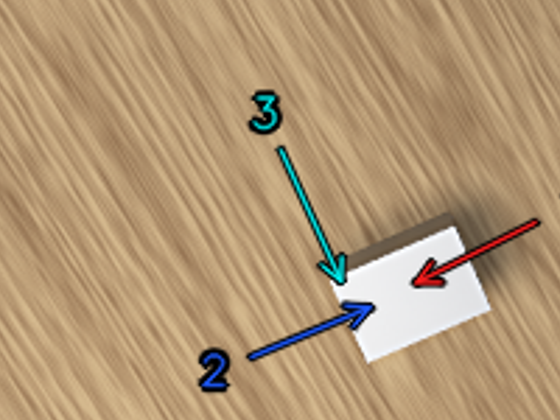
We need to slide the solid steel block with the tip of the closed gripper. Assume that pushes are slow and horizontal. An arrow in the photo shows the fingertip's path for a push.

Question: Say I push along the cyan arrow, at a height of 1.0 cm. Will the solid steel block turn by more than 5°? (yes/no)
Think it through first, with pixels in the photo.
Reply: The push goes from [280, 149] to [341, 281].
In the photo, it goes mostly down.
The center of mass is at [409, 285].
The push's line passes left of the center of mass.
Pushing down, left of the center of mass, turns it counterclockwise.
Answer: yes
